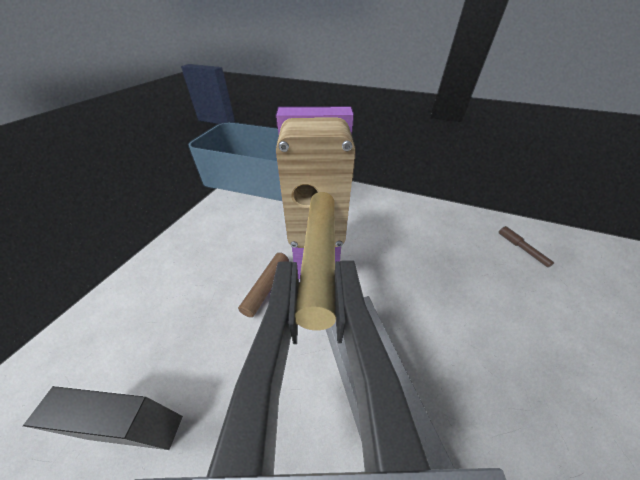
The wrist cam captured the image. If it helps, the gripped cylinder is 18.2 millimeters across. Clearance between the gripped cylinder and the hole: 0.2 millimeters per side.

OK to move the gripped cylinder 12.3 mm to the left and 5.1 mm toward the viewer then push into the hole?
Not yet. Swing the gripped cylinder's back end 4° to the right and 6° away from the viewer, pivoting on its tip. Then make that move, and guide it straight in.
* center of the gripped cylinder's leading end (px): (322, 202)
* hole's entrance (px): (305, 196)
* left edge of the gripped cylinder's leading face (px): (310, 202)
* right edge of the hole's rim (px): (318, 196)
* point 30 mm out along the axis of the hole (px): (304, 223)
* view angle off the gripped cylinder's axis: 31°
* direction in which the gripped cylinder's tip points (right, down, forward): [0.04, -0.63, 0.78]
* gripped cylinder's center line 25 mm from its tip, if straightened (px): (323, 225)
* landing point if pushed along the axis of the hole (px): (322, 201)
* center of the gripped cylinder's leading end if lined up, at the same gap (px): (305, 197)
